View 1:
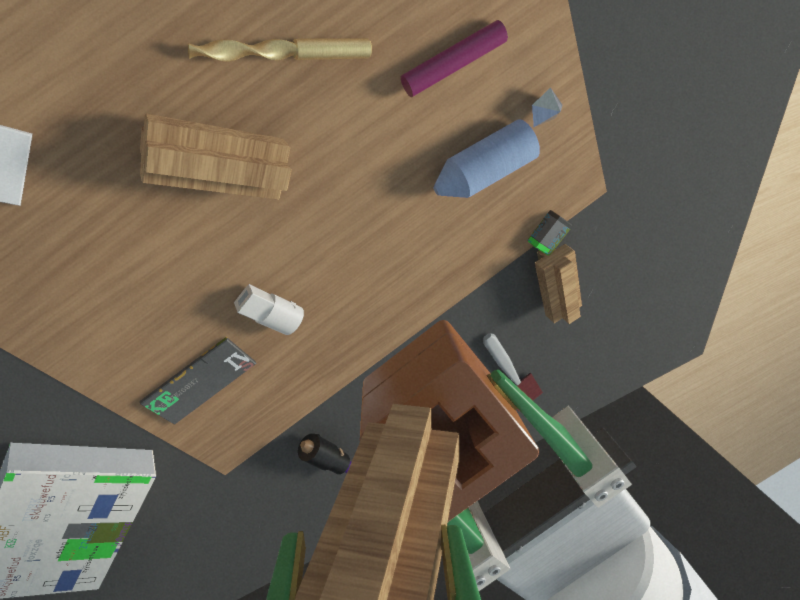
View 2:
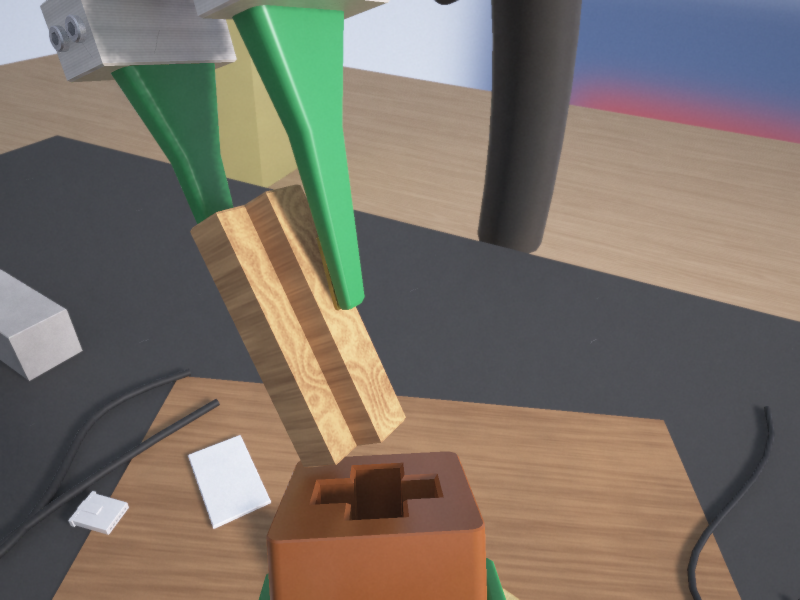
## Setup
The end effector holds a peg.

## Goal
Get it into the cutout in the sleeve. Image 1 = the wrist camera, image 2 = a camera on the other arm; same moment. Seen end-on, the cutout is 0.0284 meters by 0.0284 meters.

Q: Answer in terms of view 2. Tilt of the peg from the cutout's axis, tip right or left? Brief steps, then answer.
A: Tip at (354, 436)
50 mm back along its center line: (272, 261)
If it were straight, that would be at (345, 245)
The difference has a component of 73.3 px left
At about 3.99 px/mm, that's 73.3 / 3.99 = 18.4 mm
Its back end leans asin(18.4 / 50) = 22° that way, so its tip points right
Answer: Right
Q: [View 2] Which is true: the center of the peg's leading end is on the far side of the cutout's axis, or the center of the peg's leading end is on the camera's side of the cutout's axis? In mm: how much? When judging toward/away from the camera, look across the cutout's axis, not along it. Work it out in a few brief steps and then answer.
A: View 2: tip at (354, 436), cutout at (377, 488)
View 1: tip at (413, 440), cutout at (450, 446)
Let g be the gap along the axis, d the offset away from view 2's camera, and s the offset to the right in view 2
s ≈ -5.0 mm
In view 2 it looks 13.0 mm out along the axis: 0.92 g + 0.4 d + 0.01 s = 13.0
In view 1 it looks -4.7 mm out along the axis: 0.5 g - 0.78 d - 0.38 s = -4.7
Solving: g = 8.2 mm, d = 13.7 mm
Answer: 13.7 mm to the far side
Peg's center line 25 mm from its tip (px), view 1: (394, 503)
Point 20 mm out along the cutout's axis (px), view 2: (373, 405)
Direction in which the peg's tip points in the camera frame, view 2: [0.40, 0.91, 0.11]
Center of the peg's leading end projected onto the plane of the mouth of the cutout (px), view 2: (356, 467)
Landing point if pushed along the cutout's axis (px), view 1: (411, 428)
